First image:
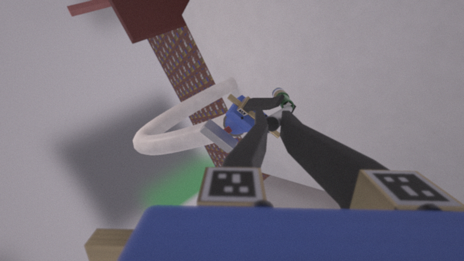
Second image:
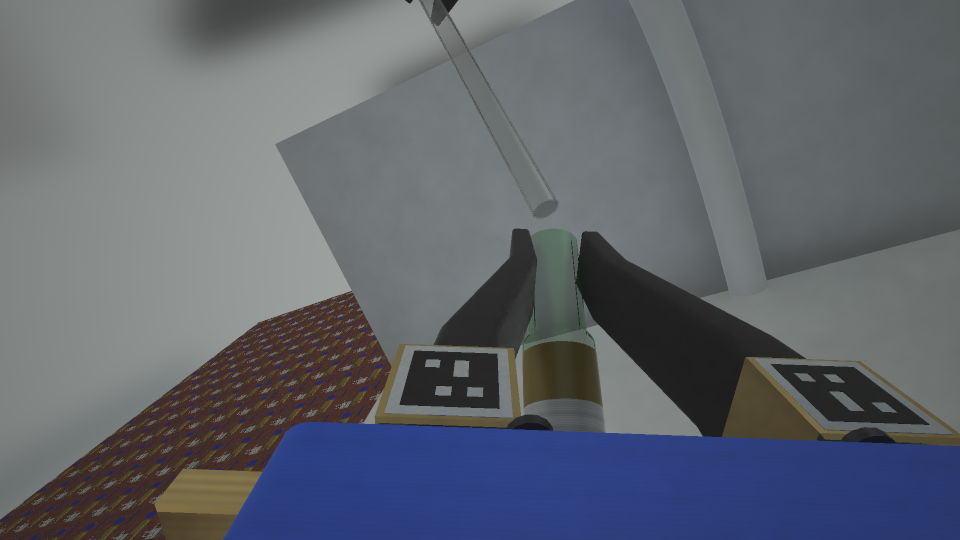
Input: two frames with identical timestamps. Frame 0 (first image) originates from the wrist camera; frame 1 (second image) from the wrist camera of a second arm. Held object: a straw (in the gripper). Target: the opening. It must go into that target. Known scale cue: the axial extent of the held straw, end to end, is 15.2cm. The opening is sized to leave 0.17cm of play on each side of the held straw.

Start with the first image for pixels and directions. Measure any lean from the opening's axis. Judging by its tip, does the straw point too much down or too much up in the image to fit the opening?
down
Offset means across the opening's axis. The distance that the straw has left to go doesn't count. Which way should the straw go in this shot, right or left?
It should go right.
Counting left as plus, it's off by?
2.0 mm
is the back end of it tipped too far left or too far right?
left
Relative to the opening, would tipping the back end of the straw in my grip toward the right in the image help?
Yes
